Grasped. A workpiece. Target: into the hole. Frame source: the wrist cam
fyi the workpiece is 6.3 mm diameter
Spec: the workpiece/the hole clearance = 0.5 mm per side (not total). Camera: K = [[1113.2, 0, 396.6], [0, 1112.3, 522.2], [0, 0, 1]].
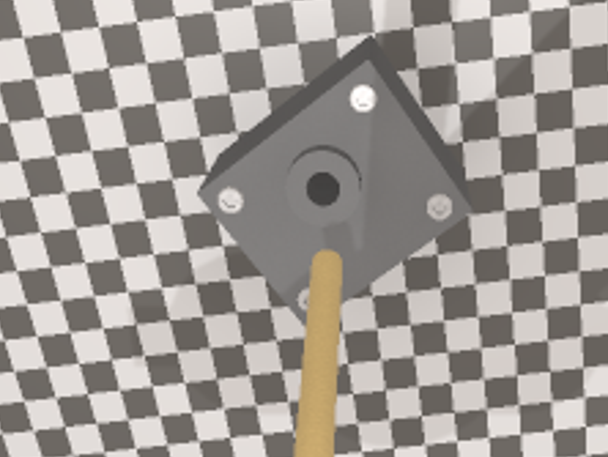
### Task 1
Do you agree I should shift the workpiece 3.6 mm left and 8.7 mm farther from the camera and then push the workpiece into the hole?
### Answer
Not yet. That move goes the wrong way. Tilt the workpiece's tail end 2° left and 9° closer to the camera, pivoting on its tip. Shift the workpiece 3.6 mm left and 8.7 mm closer to the camera. Then push it straight in.
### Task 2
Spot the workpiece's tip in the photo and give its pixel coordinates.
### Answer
[327, 264]
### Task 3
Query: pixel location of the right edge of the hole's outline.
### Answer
[339, 192]
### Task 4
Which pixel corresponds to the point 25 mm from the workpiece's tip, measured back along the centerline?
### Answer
[322, 326]
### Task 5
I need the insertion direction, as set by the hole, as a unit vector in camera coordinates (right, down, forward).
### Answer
[0.00, -0.52, 0.86]
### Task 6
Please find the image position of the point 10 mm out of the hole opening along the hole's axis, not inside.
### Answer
[320, 201]
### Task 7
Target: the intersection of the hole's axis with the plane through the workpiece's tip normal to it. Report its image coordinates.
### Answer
[317, 219]
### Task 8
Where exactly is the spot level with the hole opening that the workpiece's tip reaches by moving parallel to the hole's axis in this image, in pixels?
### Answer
[332, 231]
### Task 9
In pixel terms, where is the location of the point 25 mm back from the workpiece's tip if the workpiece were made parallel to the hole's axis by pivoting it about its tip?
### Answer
[320, 306]
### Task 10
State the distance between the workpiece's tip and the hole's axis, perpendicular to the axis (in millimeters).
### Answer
9.4
